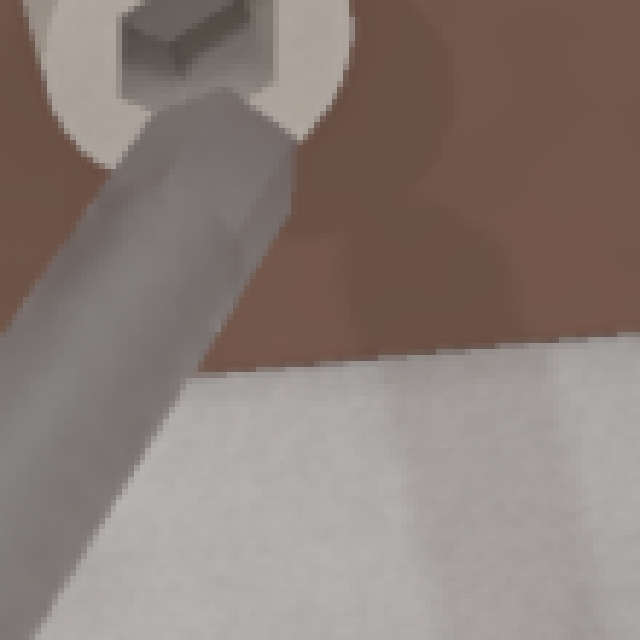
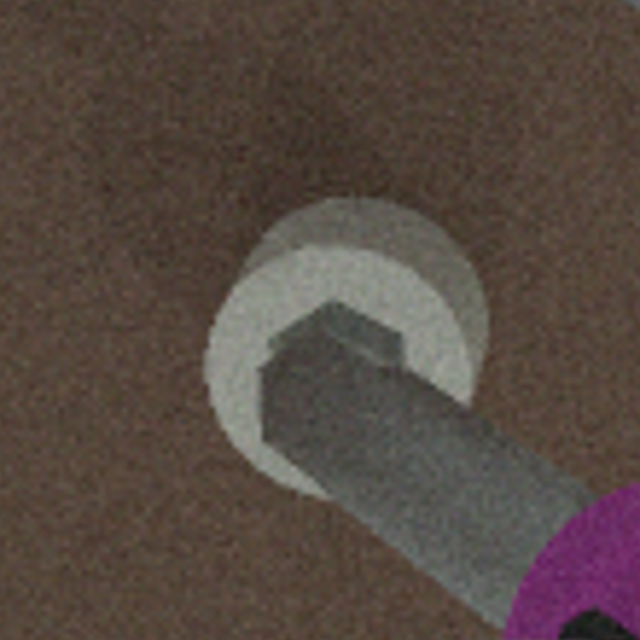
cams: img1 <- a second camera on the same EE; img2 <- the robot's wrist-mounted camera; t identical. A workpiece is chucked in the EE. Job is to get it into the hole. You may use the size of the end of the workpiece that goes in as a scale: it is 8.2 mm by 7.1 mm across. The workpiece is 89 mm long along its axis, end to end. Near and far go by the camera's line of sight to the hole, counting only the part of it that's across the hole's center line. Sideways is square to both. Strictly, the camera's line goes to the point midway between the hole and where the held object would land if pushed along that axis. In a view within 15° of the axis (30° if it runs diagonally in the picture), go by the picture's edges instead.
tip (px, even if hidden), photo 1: (225, 156)
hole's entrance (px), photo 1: (197, 49)
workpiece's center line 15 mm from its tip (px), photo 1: (124, 315)
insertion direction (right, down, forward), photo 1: [-0.03, -0.61, 0.79]
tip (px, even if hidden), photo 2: (317, 394)
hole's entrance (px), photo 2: (338, 373)
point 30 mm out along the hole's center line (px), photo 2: (265, 550)
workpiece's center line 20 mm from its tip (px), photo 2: (446, 487)
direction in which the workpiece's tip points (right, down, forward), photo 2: [-0.45, -0.31, 0.84]
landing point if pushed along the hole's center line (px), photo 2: (336, 349)
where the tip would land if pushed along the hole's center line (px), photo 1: (197, 76)
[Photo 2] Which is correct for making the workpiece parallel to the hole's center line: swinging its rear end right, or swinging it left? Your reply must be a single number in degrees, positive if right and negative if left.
-23
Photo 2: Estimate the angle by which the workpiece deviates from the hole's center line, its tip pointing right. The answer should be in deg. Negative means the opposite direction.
-23
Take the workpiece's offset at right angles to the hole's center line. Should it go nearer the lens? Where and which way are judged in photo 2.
No
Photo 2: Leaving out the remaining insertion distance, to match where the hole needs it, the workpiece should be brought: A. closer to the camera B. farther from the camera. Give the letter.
B
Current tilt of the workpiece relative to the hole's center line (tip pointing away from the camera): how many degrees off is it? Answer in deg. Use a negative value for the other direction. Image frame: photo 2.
14
